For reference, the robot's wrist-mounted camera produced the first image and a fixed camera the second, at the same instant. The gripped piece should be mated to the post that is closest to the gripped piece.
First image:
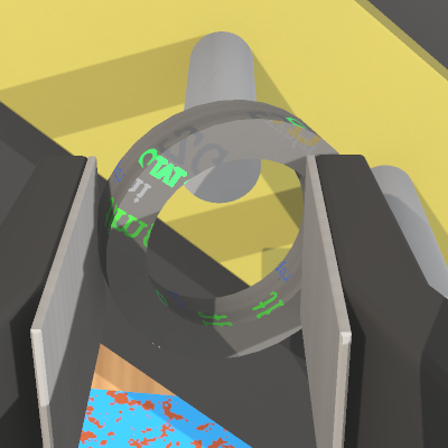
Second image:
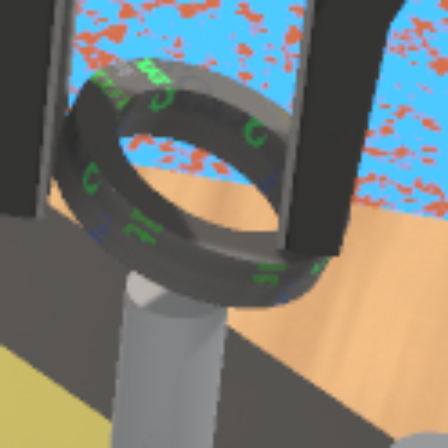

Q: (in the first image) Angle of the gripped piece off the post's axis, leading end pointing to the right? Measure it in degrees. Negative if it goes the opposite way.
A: -19
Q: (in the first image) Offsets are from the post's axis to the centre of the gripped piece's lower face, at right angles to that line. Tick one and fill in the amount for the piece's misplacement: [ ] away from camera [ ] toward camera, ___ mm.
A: Away from camera, 2 mm
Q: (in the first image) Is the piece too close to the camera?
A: No.
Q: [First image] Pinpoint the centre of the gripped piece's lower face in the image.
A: (219, 220)
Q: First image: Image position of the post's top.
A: (219, 165)
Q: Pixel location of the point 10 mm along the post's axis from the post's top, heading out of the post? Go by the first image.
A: (218, 199)
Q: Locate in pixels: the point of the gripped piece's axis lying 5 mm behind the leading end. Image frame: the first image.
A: (233, 239)
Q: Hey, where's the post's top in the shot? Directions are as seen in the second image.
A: (178, 288)
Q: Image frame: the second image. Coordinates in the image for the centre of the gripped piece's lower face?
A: (187, 207)
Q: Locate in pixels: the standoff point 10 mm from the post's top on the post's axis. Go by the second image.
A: (186, 209)
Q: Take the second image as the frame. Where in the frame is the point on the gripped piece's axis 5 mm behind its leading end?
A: (207, 171)
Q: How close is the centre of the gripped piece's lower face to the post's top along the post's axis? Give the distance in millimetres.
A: 12 mm
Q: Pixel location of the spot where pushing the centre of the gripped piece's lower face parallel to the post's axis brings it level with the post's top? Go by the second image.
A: (177, 299)
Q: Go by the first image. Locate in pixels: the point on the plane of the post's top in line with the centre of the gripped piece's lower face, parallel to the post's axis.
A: (220, 180)
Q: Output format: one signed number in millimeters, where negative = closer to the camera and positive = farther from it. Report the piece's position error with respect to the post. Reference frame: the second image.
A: -2
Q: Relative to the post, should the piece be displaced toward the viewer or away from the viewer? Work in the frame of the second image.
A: Away from the viewer
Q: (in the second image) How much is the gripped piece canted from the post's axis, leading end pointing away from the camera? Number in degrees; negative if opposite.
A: 1
